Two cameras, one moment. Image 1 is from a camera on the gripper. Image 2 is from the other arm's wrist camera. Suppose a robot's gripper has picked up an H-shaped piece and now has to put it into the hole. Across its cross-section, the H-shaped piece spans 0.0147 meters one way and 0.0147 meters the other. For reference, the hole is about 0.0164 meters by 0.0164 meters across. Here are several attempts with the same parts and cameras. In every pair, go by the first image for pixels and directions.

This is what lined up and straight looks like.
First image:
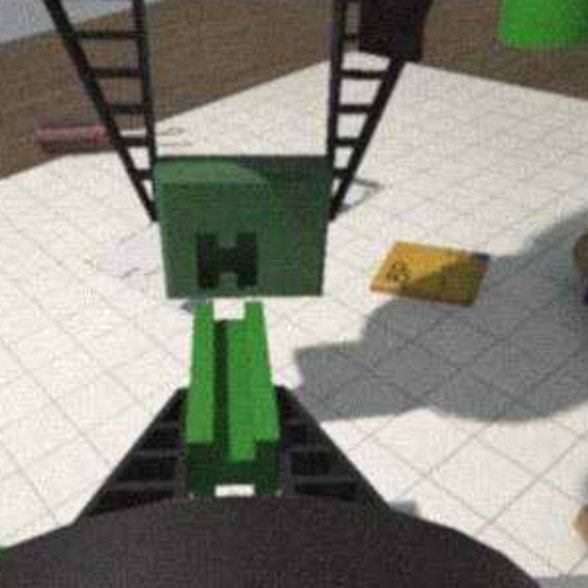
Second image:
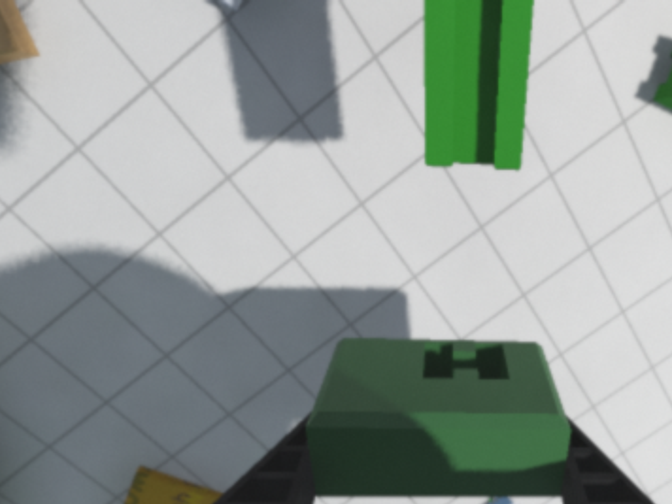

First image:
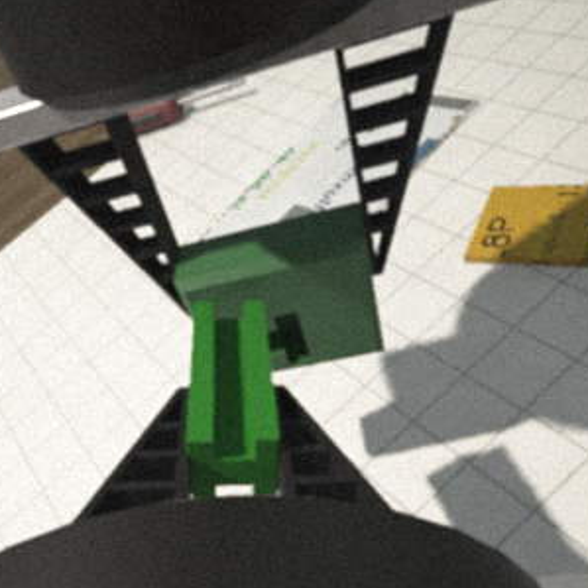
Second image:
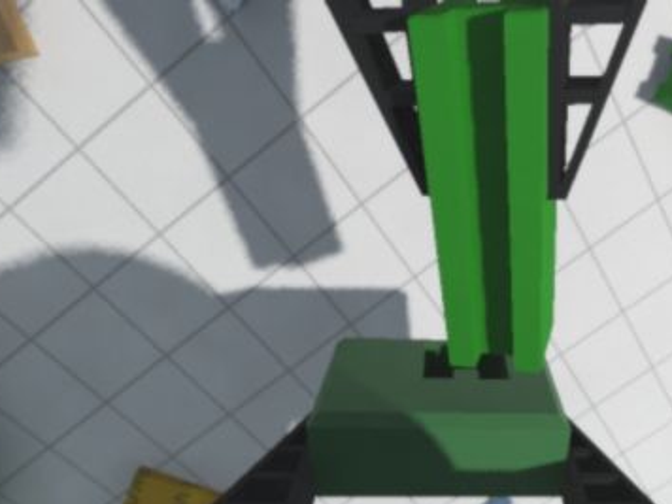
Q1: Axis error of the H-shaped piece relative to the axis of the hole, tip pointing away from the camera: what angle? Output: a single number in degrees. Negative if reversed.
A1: 10.4
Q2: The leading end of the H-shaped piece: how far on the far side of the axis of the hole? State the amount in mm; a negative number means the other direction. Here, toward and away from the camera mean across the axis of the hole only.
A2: -12
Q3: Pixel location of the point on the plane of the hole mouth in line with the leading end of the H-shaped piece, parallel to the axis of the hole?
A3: (231, 302)
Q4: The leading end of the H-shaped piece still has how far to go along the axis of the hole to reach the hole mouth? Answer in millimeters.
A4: 10 mm

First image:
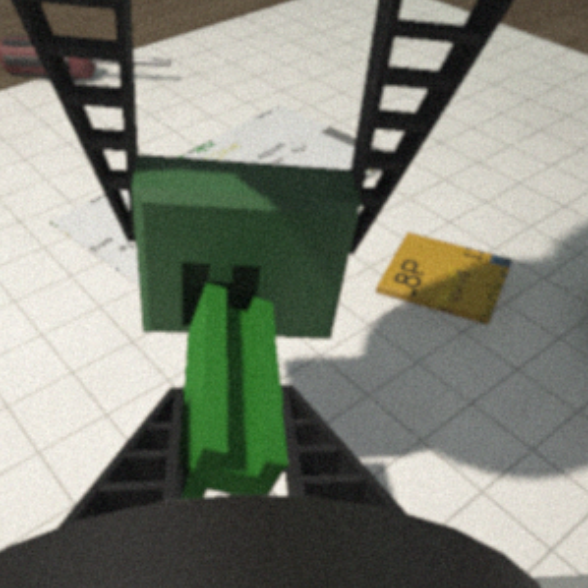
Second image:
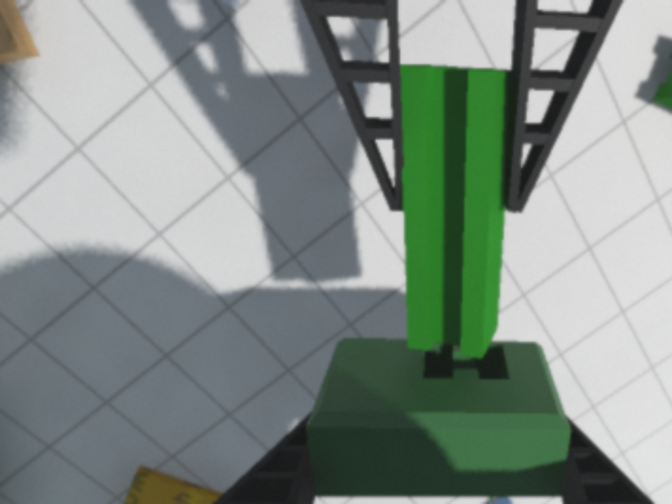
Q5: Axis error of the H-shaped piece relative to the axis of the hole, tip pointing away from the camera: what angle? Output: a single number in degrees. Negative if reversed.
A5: 0.0
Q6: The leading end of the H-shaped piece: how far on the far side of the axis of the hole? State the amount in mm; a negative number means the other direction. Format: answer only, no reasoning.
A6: 4
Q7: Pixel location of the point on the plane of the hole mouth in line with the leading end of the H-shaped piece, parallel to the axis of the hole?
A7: (228, 311)
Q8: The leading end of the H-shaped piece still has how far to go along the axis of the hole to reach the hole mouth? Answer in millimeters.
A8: 3 mm

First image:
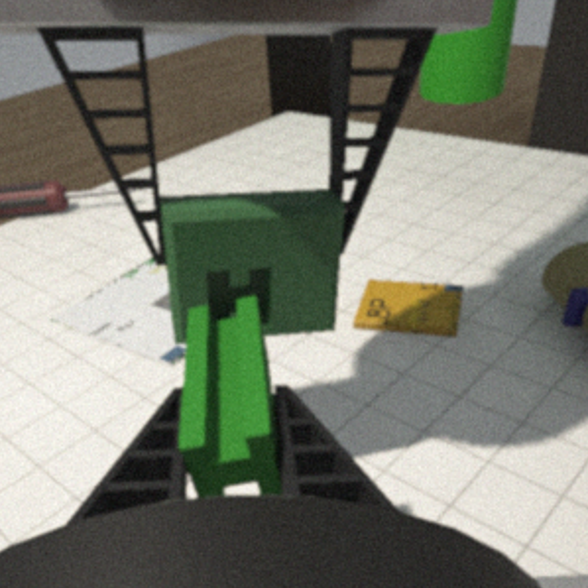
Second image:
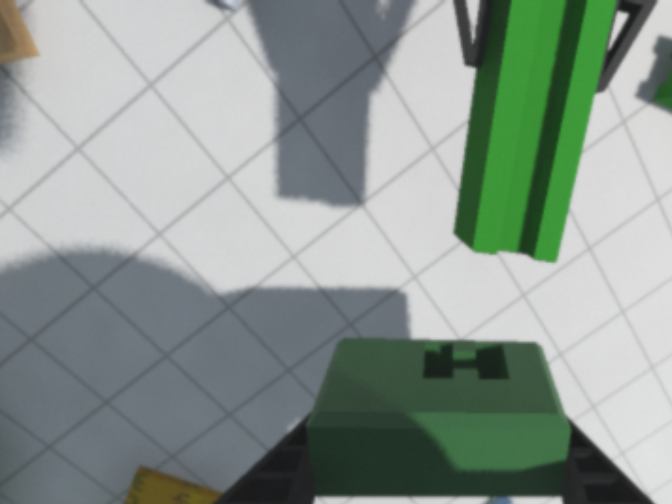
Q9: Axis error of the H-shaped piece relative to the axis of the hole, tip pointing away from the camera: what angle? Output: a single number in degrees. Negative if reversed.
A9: -2.8
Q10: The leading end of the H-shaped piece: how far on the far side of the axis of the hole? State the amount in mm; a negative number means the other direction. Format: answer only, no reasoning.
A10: -4
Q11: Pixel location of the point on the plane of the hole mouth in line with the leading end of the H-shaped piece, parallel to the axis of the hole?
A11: (216, 292)
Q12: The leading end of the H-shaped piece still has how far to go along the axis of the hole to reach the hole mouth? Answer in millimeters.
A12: 22 mm
